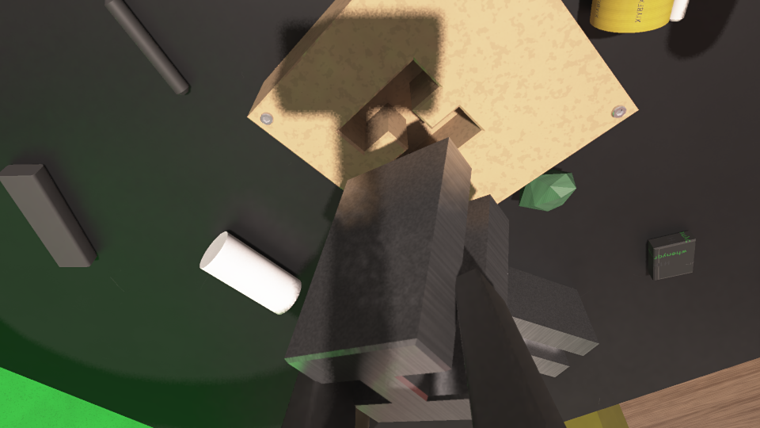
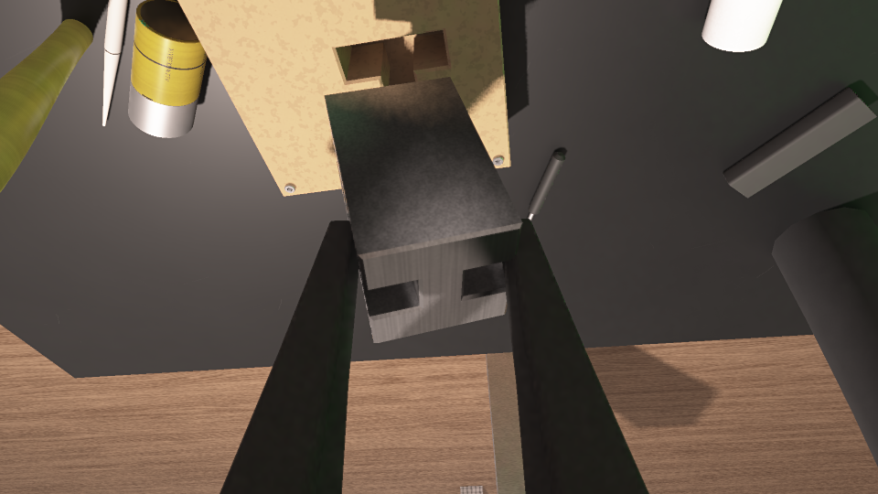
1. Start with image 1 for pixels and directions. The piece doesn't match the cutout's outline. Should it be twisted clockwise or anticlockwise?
anticlockwise

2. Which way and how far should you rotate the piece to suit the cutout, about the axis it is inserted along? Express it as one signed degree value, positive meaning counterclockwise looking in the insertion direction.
+9°

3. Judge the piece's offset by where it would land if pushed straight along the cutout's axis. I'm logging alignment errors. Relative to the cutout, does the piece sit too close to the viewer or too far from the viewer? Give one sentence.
It sits too far from the viewer.

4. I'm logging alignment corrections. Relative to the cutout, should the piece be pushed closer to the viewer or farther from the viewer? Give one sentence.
It should be pushed closer to the viewer.

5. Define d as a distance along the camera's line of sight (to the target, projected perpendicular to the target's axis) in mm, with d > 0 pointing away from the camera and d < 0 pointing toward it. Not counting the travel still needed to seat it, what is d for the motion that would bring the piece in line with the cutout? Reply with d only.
-4.6

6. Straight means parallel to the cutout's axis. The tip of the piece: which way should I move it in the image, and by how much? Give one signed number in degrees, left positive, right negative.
12°

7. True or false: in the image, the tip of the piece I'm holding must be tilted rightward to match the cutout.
False

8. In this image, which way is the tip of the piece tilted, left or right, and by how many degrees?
Right, 12 degrees

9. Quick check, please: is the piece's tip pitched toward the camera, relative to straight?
Yes

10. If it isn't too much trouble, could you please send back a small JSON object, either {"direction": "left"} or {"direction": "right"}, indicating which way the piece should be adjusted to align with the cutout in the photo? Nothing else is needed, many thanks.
{"direction": "left"}

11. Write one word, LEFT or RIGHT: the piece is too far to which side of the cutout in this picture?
RIGHT

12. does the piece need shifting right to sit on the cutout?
no
